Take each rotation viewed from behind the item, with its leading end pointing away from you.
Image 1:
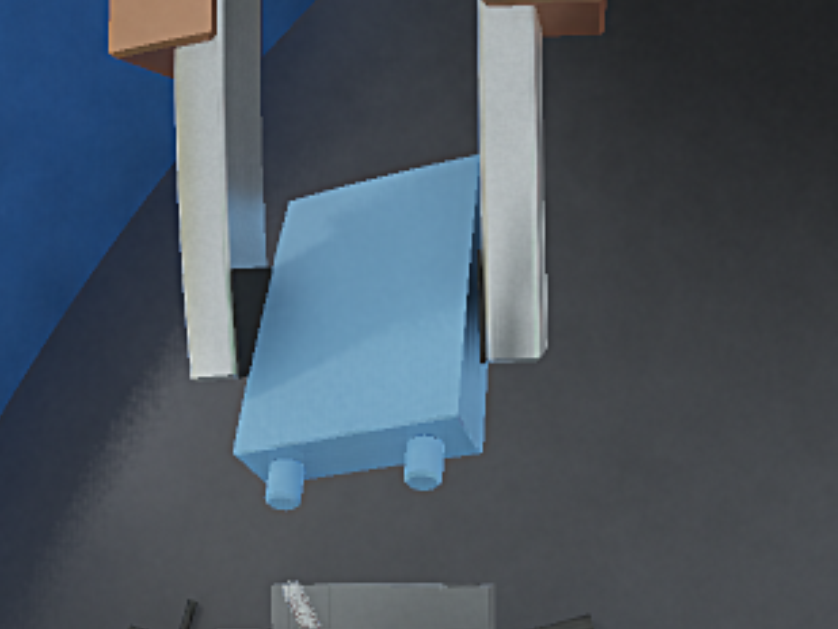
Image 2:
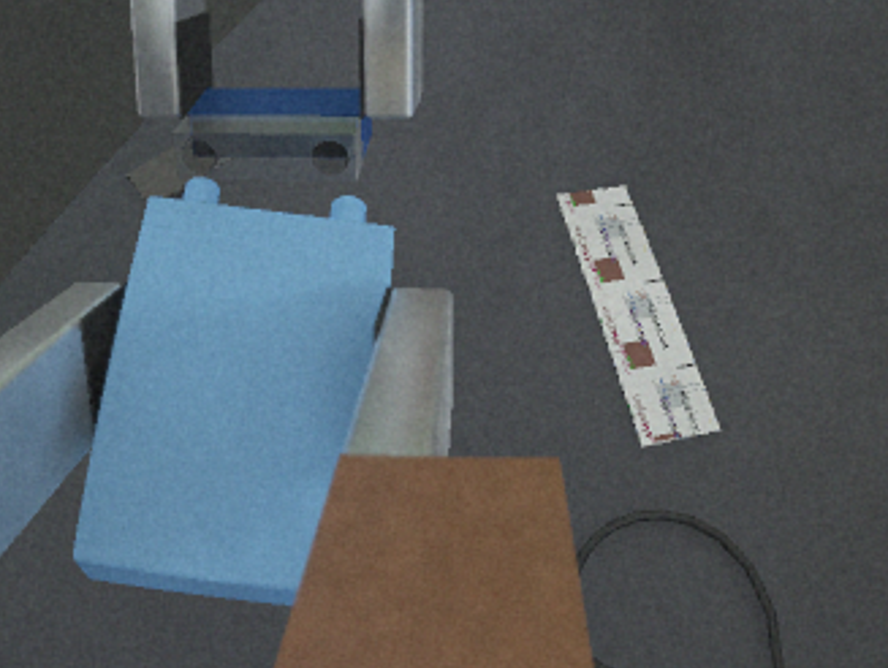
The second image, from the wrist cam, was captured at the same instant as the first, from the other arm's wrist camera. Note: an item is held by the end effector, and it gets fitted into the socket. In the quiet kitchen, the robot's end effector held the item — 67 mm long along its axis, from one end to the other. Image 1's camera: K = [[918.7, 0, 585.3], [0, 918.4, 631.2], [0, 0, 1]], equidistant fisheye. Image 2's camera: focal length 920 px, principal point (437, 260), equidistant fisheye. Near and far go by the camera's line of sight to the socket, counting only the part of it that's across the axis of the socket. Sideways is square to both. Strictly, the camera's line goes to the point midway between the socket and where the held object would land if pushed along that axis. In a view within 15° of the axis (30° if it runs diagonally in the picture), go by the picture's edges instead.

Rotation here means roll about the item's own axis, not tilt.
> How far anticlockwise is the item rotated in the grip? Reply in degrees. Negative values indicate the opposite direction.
-12
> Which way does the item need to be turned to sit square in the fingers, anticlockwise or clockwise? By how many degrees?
Anticlockwise, 12°
